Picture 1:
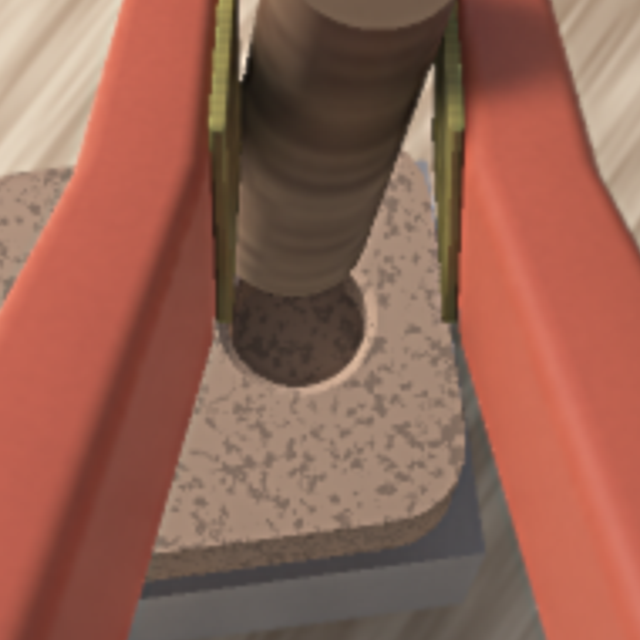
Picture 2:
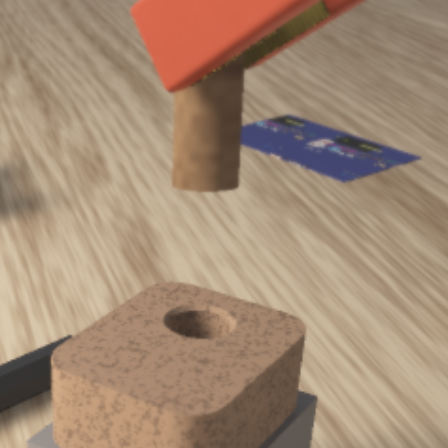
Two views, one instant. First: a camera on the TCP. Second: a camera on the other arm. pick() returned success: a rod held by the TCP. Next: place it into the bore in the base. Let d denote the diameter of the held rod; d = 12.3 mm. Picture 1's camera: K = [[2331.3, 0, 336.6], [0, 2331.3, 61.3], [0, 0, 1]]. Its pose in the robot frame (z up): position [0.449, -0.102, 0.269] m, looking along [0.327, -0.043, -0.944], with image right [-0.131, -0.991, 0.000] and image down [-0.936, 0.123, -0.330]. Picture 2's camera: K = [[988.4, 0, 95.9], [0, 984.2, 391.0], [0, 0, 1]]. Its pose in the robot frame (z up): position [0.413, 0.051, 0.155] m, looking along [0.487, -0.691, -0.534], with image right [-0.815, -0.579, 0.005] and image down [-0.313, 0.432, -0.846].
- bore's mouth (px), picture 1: (297, 315)
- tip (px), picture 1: (291, 224)
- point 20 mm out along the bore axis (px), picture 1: (293, 261)
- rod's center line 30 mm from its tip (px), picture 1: (339, 53)
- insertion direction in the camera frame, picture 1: [0.00, 0.33, 0.94]
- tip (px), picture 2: (205, 185)
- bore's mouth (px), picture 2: (199, 321)
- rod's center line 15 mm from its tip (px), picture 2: (208, 102)
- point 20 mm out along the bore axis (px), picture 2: (206, 228)
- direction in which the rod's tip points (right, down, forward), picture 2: [0.00, 0.93, 0.37]
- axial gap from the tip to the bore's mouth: 28.3 mm
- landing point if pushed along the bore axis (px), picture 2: (196, 319)
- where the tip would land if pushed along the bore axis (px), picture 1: (296, 306)

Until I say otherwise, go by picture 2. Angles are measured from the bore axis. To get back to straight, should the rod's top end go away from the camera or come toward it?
Toward

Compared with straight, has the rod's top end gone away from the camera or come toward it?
Away
